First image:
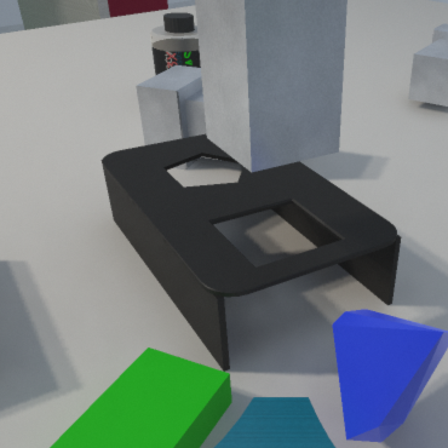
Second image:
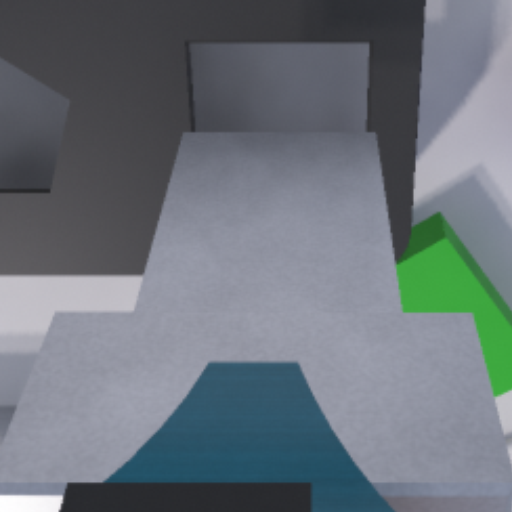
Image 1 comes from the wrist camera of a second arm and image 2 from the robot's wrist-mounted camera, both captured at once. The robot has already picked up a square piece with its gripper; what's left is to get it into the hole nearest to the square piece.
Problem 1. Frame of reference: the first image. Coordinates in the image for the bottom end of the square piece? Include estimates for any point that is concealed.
[271, 144]
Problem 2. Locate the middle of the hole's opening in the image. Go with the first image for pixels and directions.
[275, 229]
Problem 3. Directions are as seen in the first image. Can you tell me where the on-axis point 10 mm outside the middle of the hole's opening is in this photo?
[275, 210]
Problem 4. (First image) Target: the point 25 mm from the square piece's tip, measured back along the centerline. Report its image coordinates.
[270, 83]
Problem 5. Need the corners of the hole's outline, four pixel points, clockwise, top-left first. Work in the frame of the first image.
[210, 220], [291, 199], [342, 238], [255, 266]
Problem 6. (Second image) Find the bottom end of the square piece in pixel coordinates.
[281, 214]
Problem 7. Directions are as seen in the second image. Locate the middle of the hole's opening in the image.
[280, 126]
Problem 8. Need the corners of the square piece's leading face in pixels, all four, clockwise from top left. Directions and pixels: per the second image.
[183, 131], [375, 131], [369, 290], [194, 290]
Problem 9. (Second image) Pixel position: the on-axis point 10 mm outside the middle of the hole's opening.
[279, 143]
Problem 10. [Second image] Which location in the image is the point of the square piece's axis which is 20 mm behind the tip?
[278, 264]
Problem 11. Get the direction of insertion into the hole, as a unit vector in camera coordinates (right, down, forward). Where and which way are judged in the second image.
[0.00, -0.48, 0.87]
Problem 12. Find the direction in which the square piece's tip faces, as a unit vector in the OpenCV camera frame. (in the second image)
[0.00, -0.48, 0.87]
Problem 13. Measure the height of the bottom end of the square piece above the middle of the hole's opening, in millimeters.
41.9
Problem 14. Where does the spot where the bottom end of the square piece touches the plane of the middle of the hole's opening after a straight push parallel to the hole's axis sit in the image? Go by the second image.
[285, 133]
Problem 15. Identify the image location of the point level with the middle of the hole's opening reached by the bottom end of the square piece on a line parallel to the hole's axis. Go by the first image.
[273, 231]
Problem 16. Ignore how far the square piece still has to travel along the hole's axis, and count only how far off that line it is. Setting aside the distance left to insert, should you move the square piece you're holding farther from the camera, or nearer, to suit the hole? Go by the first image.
Farther
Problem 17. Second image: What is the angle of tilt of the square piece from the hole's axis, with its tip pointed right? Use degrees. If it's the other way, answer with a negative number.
0
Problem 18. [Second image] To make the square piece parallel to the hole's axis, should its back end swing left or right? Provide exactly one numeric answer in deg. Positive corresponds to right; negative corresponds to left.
0
